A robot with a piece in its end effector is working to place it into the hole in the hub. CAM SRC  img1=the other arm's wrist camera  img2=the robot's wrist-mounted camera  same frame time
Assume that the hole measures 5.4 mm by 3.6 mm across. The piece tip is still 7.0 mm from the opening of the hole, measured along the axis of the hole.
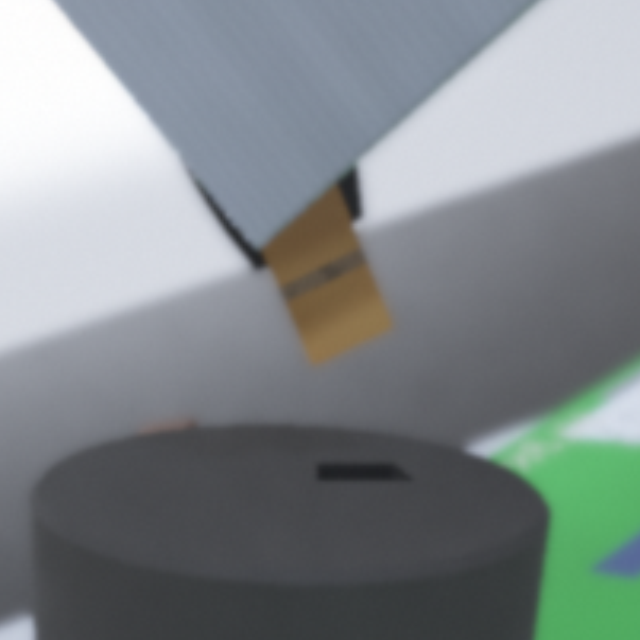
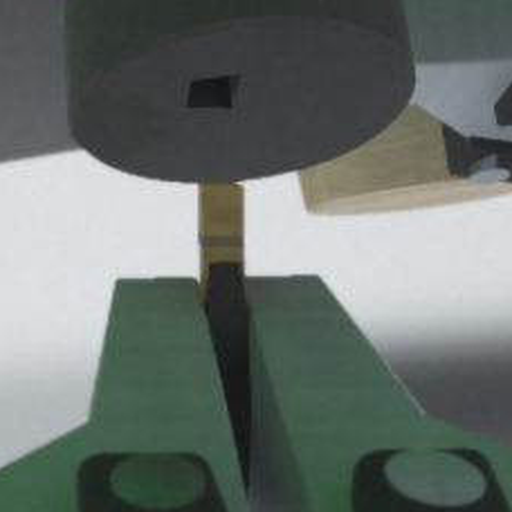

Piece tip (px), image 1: [349, 343]
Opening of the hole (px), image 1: [360, 471]
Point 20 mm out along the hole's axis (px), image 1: [389, 78]
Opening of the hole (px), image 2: [212, 93]
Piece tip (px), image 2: [219, 183]
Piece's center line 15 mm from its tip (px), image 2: [222, 378]
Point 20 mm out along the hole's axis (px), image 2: [238, 348]
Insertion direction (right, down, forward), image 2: [-0.05, -0.95, 0.32]
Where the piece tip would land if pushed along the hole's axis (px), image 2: [211, 100]
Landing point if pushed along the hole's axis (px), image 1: [340, 471]
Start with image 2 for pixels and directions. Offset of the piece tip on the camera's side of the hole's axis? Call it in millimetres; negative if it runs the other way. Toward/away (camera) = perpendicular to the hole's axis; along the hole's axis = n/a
-1.1
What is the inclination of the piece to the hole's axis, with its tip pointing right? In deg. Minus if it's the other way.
+5
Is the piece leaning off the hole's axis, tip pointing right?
Yes
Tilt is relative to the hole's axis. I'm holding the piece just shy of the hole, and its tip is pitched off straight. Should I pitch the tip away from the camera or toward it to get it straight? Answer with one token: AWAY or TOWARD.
AWAY
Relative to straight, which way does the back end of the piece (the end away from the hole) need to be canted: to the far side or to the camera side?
Camera side
